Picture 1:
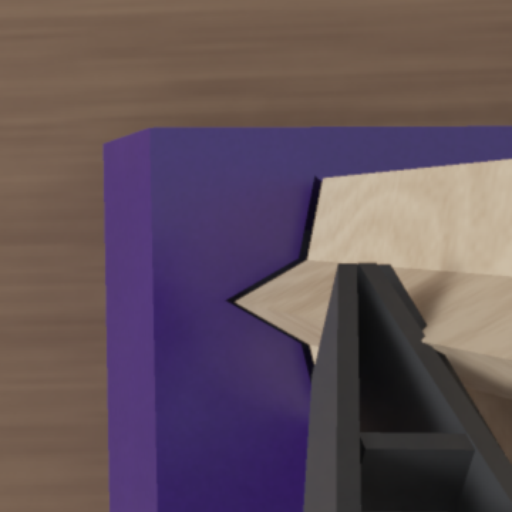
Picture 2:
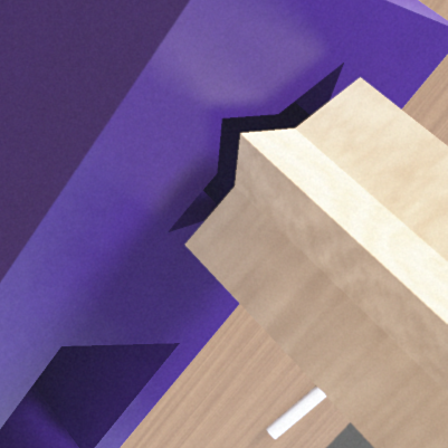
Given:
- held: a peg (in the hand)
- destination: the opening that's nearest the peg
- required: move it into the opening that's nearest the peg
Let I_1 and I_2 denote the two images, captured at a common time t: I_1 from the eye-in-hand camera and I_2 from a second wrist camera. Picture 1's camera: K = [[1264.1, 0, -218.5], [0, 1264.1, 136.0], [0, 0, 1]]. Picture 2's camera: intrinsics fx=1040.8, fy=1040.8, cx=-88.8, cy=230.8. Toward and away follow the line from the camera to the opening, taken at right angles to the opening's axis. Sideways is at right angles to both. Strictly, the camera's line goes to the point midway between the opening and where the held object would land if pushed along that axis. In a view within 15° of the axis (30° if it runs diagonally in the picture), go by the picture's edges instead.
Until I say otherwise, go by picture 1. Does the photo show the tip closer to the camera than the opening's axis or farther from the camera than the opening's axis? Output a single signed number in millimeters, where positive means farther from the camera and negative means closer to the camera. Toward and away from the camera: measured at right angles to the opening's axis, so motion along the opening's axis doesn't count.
0
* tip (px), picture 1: (368, 302)
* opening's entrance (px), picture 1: (360, 301)
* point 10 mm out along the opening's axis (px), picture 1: (395, 306)
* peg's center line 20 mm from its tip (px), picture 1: (447, 314)
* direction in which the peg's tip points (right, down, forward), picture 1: [0.07, 0.07, 1.00]
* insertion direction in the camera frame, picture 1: [0.07, 0.07, 1.00]
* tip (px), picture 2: (282, 175)
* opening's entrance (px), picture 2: (265, 162)
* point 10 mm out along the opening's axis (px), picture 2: (320, 212)
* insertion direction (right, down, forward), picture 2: [-0.46, -0.65, 0.60]
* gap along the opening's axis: 3 mm
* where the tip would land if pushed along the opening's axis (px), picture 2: (266, 161)
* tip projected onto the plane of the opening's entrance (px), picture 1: (358, 301)
